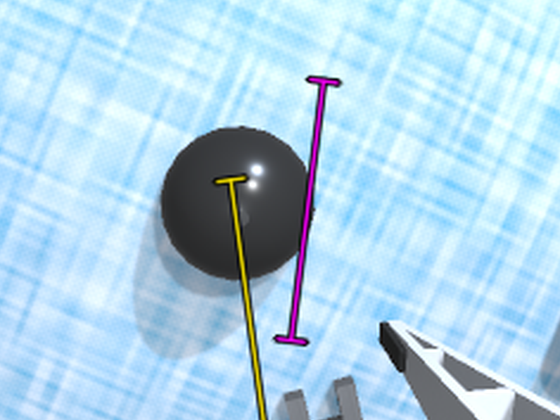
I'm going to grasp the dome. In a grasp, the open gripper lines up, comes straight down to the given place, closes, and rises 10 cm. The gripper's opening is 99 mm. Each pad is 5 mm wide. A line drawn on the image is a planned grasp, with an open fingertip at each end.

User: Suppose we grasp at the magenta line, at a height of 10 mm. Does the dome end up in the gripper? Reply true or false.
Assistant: false
